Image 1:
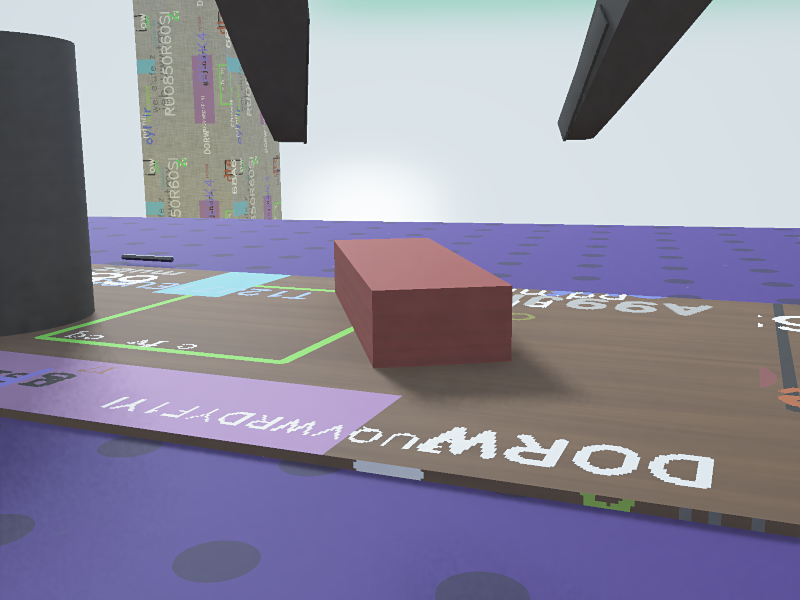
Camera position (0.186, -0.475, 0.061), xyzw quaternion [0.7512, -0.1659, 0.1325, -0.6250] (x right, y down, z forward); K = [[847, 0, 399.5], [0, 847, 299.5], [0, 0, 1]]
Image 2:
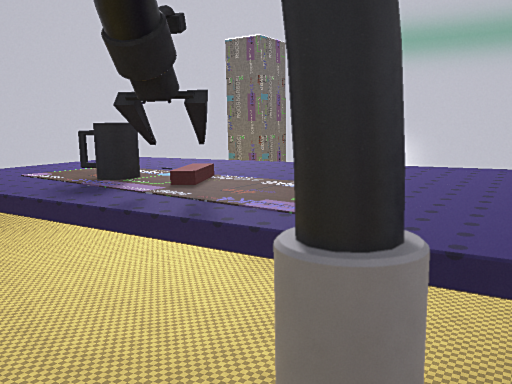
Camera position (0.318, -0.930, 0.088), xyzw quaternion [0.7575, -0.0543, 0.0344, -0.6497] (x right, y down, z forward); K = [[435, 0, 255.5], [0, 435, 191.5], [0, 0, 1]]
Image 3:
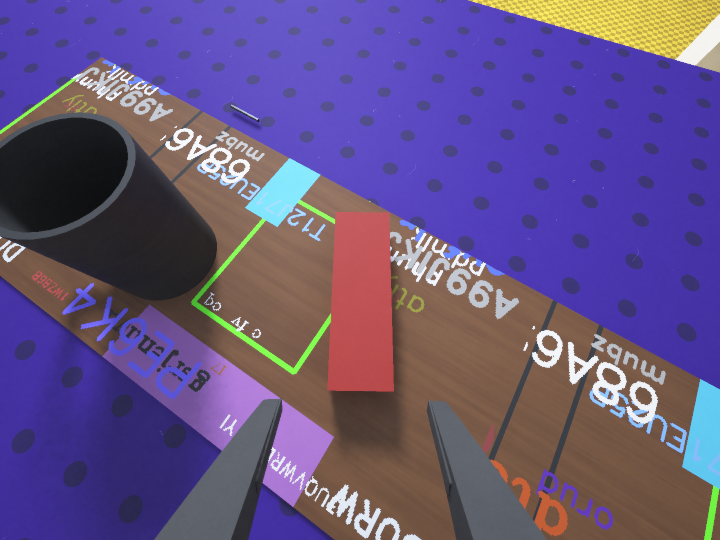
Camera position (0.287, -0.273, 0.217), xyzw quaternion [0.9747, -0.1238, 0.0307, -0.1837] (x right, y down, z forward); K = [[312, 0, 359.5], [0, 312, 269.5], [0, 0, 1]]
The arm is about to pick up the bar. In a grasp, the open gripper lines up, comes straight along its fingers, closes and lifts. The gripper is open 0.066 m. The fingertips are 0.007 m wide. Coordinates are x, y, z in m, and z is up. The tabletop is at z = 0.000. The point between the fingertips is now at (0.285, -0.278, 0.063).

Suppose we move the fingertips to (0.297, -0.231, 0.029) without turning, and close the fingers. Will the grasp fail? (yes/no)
yes

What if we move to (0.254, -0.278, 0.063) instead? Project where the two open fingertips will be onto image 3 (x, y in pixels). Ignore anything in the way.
(212, 422) and (361, 424)

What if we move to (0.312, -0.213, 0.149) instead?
(270, 140) and (506, 144)

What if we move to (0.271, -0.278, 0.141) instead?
(138, 433) and (444, 437)

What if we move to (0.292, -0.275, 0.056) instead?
(299, 392) and (436, 394)

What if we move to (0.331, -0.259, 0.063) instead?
(366, 336) and (500, 337)

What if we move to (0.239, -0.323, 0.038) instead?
(209, 532) and (352, 533)

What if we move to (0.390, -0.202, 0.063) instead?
(440, 214) and (555, 216)

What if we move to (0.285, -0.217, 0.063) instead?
(262, 280) and (388, 282)
